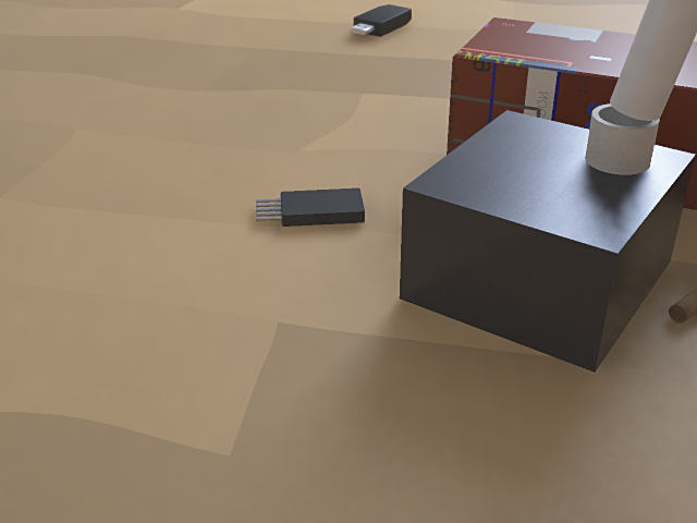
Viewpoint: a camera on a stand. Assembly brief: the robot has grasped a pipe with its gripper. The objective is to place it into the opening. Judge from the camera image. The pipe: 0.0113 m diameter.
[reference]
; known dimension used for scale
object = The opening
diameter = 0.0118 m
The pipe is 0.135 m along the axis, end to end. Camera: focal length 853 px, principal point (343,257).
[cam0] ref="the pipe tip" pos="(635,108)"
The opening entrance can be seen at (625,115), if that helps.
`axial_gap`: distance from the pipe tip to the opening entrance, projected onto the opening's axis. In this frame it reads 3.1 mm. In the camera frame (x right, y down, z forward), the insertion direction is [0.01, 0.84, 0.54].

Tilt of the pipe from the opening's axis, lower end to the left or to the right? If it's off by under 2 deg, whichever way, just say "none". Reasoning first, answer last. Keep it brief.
Lower end at (635,108)
20 mm back along its center line: (671,21)
If it were straight, that would be at (652,17)
The difference has a component of 19.4 px to the right
At about 5.11 px/mm, that's 19.4 / 5.11 = 3.8 mm
Its back end leans asin(3.8 / 20) = 11° that way, so its lower end points to the left
So: left
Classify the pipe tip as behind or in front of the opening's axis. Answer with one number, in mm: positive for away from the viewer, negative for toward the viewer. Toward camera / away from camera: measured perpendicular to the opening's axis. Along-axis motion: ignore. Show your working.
Lower end at (635,108), opening at (625,115)
Gap along the axis ≈ 3.1 mm
Pushed straight in, it lands at (632,121)
Its miss has a component of 4.5 px toward the viewer
Scale that way ≈ 1.73 px/mm
Offset = 4.5 / 1.73 = 2.6 mm
So: -2.6
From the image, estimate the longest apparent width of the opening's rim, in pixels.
55 px
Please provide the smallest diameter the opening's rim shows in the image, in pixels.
20 px
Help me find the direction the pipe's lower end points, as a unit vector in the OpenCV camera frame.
[-0.17, 0.79, 0.59]
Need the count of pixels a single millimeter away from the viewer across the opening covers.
1.7
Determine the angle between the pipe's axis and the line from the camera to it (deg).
69 deg
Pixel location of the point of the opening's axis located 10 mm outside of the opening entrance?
(633,73)
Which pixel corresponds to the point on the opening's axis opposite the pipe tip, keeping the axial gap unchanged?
(627,102)
